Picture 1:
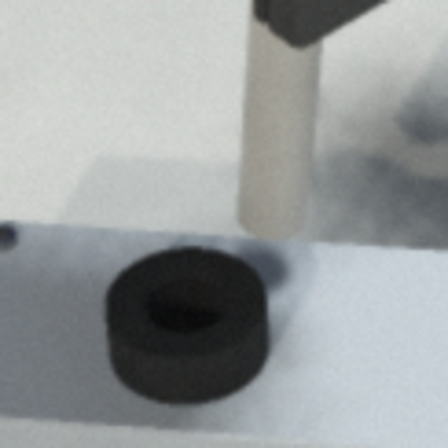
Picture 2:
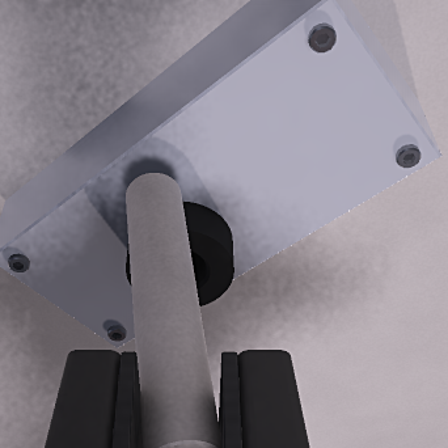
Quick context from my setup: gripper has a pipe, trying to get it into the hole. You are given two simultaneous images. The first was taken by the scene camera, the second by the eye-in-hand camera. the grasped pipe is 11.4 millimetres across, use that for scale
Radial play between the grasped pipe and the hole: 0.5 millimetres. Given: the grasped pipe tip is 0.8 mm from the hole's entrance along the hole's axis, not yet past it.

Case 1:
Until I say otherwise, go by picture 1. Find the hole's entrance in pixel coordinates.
(185, 301)
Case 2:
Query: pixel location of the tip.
(272, 214)
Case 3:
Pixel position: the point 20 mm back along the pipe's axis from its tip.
(279, 123)
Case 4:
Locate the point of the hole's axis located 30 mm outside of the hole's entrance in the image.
(172, 153)
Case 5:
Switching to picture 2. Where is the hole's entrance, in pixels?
(180, 271)
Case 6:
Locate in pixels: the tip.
(153, 196)
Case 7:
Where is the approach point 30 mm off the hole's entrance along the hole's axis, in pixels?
(177, 374)
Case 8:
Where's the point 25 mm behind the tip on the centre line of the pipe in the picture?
(162, 277)
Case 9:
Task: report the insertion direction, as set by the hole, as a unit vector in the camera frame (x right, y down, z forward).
[-0.01, -0.73, 0.69]
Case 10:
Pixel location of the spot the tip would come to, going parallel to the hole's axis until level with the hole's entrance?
(153, 194)
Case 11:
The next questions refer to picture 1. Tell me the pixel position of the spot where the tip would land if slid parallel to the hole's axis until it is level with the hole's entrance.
(273, 218)
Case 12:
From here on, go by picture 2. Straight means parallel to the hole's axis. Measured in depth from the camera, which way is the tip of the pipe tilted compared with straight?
Away from the camera
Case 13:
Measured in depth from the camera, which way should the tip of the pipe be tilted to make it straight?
Toward the camera
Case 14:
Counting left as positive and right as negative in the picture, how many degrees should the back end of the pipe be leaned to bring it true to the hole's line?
6°
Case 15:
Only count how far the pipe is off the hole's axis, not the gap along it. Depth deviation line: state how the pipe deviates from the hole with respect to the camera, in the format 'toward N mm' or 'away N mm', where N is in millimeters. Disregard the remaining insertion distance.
toward 21.6 mm
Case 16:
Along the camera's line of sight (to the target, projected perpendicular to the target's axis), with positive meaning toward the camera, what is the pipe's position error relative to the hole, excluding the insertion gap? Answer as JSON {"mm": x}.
{"mm": 21.6}
